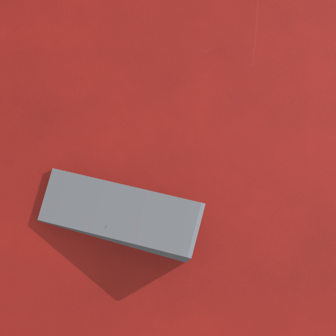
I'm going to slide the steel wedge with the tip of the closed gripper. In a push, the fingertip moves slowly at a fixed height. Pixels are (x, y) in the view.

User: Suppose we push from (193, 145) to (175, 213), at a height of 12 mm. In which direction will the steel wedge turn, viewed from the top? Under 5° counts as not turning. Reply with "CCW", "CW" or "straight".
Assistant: CW
